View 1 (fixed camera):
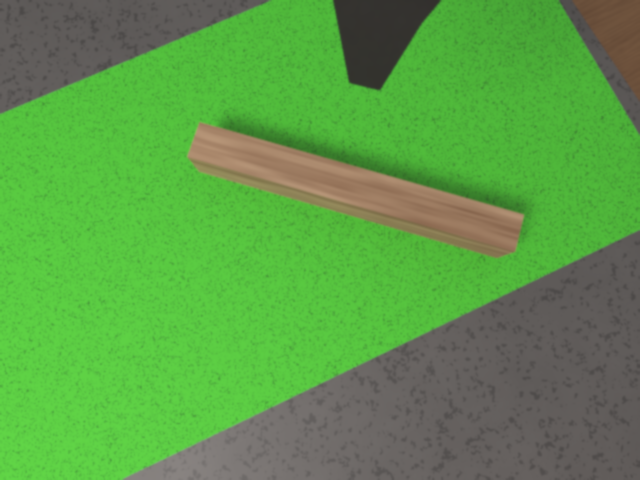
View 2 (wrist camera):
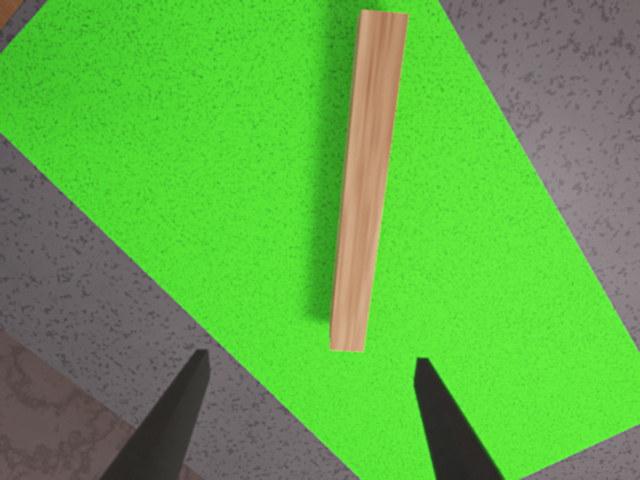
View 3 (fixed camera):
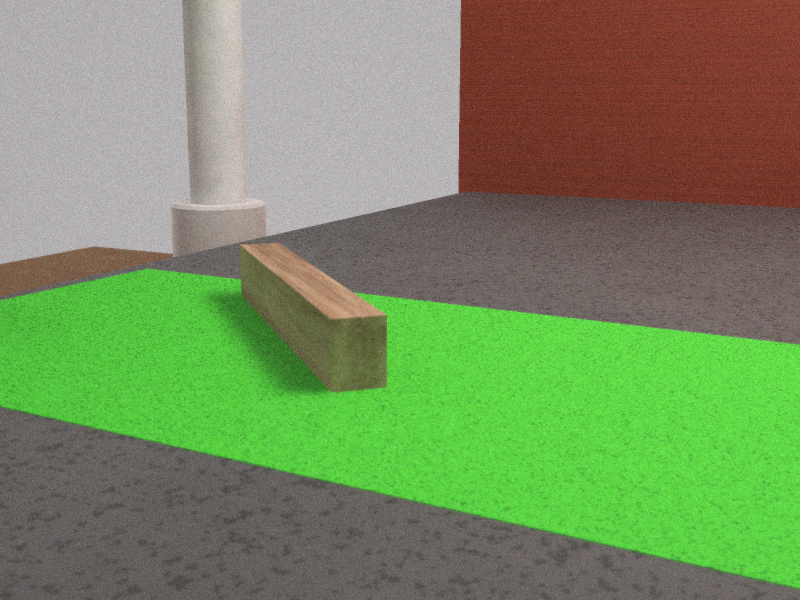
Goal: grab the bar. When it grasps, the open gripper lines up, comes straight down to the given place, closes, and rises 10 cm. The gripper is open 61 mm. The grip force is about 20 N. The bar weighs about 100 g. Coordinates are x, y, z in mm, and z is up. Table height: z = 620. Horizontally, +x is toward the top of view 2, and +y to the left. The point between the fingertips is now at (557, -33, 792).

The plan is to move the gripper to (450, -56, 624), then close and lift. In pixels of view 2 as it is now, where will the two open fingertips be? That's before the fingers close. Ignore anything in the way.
(308, 331) and (385, 333)

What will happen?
It's held firmly, and lifts cleanly.

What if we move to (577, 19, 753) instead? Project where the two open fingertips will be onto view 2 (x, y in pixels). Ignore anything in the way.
(90, 247) and (255, 253)

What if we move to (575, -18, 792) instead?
(146, 307) and (364, 315)

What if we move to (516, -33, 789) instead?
(224, 451) and (401, 457)

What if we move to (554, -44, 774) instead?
(256, 332) and (435, 339)

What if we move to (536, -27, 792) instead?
(198, 415) and (390, 422)

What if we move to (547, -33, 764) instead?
(231, 332) and (396, 338)

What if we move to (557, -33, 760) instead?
(232, 304) and (396, 310)
